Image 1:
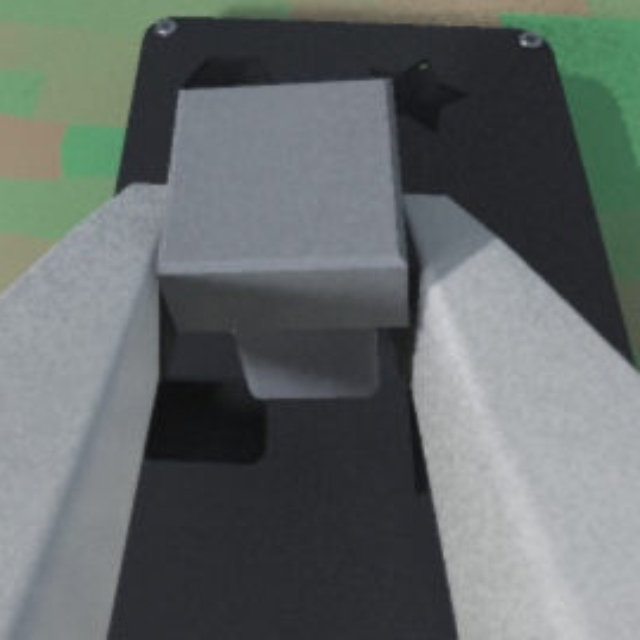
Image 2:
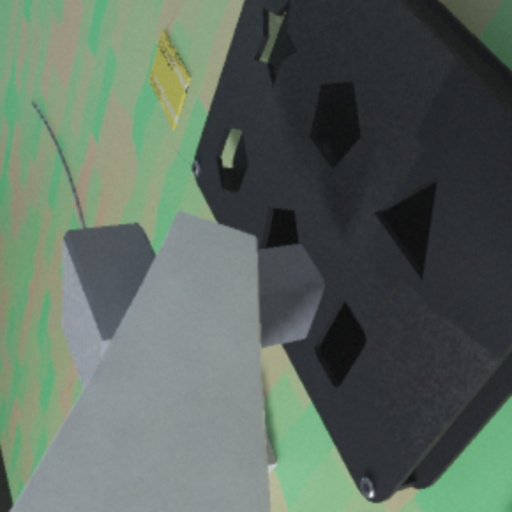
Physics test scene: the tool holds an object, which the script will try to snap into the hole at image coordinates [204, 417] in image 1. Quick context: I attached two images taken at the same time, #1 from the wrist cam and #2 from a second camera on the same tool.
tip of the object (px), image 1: (313, 354)
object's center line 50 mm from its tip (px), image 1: (282, 168)
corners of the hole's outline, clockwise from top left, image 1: (148, 373), (268, 378), (265, 465), (137, 459)
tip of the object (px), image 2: (301, 292)
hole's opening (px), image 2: (339, 344)
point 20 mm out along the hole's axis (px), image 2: (274, 352)
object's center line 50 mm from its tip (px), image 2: (84, 332)
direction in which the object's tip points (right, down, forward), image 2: [0.82, -0.17, 0.54]
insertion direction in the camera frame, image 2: [0.78, -0.06, 0.62]
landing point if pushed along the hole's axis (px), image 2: (360, 288)
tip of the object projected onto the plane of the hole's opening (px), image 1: (307, 403)
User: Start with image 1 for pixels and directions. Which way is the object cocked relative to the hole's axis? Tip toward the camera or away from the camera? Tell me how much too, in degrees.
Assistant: away, 1 degree
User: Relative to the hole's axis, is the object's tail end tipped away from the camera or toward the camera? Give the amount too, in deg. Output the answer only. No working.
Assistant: toward, 1 degree
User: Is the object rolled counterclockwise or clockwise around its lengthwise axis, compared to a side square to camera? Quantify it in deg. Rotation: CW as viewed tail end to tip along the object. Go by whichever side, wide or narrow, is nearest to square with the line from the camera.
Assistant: clockwise, 9 degrees
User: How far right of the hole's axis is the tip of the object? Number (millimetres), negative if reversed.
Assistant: 18.1
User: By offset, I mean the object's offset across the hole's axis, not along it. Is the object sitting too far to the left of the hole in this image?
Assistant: No
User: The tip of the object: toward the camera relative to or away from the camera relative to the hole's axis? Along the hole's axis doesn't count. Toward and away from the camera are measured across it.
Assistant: away
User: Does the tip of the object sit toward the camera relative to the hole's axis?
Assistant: no
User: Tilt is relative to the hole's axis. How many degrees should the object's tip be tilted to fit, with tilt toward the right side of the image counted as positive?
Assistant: -8°
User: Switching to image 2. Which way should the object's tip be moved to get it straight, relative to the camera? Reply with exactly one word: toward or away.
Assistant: away
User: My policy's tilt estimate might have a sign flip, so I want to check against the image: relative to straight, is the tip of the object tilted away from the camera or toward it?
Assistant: The tip is tilted toward the camera.
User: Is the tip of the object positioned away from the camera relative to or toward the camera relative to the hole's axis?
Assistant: toward
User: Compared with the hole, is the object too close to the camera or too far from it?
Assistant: Too close
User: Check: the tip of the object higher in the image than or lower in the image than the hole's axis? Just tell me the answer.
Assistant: higher
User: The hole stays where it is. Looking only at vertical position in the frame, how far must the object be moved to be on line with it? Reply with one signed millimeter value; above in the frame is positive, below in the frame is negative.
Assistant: -14.1 mm
